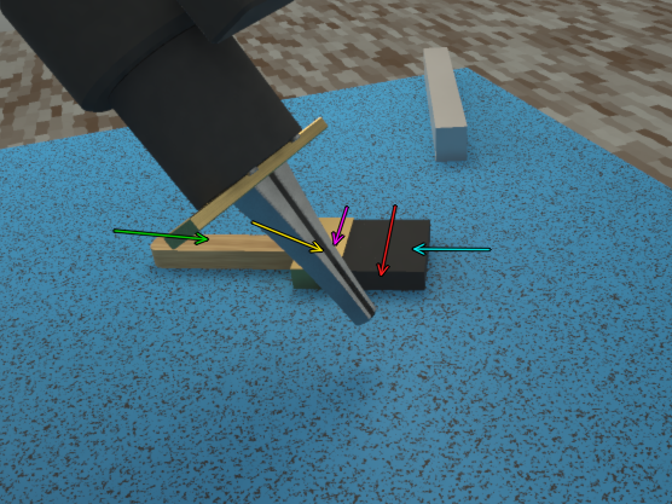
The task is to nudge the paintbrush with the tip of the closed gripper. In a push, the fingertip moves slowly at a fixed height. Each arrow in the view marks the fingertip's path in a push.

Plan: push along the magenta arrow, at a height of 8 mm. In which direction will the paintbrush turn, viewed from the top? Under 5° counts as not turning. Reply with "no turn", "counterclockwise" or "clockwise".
clockwise
